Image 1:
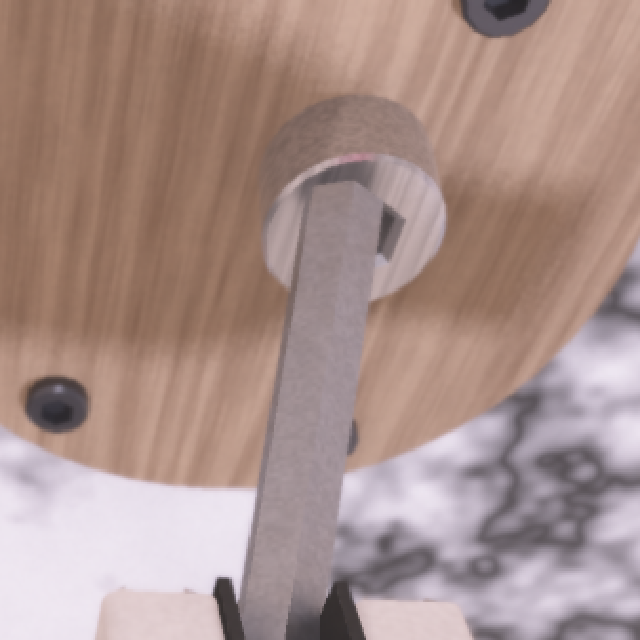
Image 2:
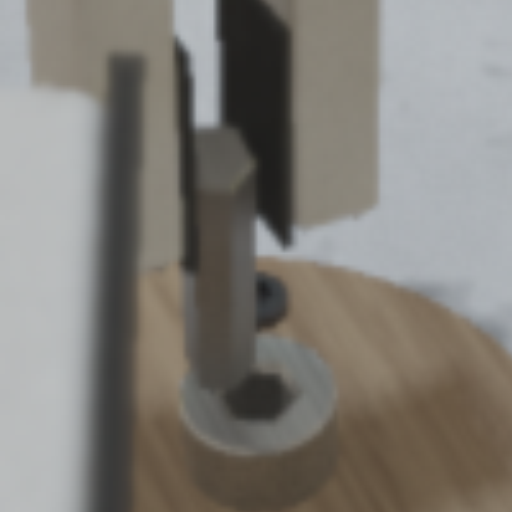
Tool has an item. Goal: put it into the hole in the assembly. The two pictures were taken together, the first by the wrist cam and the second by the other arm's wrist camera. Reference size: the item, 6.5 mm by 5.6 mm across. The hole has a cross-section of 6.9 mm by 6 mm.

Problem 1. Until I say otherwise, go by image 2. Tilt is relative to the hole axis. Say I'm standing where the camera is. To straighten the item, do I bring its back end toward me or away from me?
Away

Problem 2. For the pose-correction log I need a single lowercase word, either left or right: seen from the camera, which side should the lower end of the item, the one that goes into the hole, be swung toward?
right

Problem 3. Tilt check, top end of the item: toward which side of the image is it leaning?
Right

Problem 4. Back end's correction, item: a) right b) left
b

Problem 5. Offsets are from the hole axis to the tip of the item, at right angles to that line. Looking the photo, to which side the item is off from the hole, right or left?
Left

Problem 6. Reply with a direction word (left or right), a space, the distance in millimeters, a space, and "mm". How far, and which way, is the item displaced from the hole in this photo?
left 3 mm

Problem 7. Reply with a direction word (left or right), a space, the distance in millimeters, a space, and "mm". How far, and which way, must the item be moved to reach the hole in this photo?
right 3 mm

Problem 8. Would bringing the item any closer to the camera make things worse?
No
